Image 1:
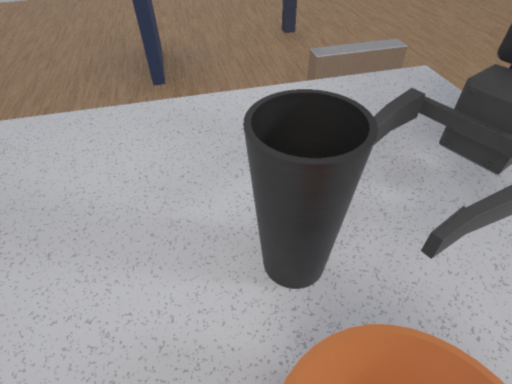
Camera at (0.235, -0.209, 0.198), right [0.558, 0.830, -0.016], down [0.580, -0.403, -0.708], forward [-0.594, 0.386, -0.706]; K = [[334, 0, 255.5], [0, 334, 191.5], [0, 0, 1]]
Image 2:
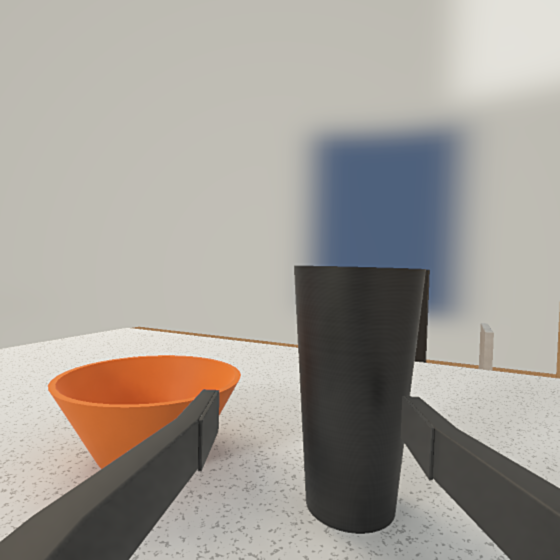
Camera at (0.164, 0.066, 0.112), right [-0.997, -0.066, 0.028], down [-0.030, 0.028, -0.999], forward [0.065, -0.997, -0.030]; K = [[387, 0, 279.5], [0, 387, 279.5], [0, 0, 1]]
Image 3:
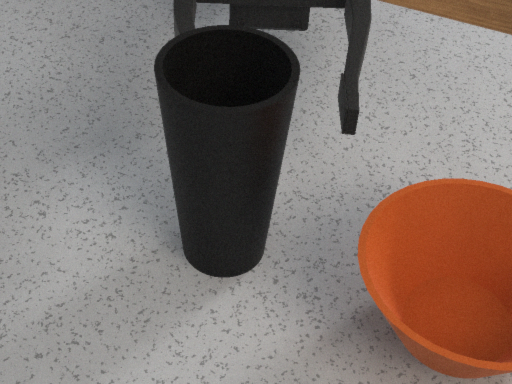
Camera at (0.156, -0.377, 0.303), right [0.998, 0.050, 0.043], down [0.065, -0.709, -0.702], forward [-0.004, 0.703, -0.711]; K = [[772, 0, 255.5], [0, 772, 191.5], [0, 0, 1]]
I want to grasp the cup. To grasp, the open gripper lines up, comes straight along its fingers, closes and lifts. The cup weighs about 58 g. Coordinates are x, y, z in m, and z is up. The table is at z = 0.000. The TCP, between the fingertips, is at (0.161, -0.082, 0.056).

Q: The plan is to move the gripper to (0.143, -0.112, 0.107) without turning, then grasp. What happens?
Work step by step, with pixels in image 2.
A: Open fingertips: (276, 278) and (430, 282)
Their height above the table: 0.107 m
Way in: clear.
The fingers overlap it by 0.024 m from their tips.
Width at the pads: 0.057 m
Once gripped, the pads press on it about 5° from head-on.
Weight: about 58 g
Center of mass: (353, 387)
The pads can hold that.
Answer: It's held firmly, and lifts cleanly.
